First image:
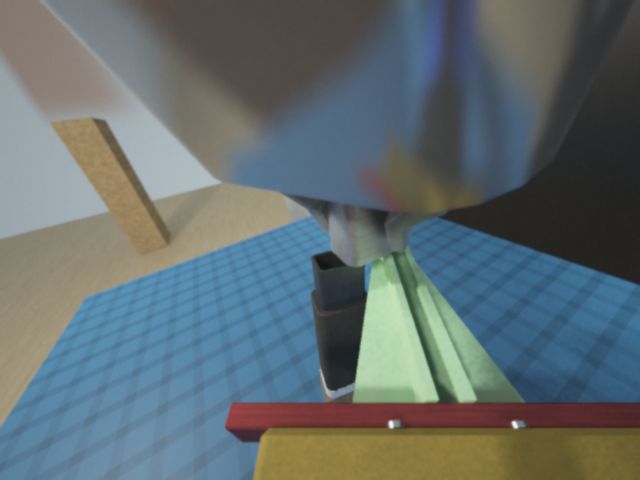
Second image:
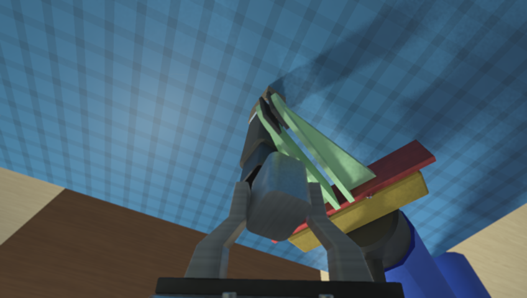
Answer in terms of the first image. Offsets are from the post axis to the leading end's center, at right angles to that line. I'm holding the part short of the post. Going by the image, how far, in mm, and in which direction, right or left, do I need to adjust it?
14.0 mm, left
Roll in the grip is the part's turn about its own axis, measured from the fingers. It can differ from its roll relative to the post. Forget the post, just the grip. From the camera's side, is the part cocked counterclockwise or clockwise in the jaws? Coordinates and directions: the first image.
clockwise
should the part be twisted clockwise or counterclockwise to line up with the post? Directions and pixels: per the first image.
clockwise
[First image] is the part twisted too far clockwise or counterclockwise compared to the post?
counterclockwise
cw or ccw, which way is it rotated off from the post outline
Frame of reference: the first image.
ccw
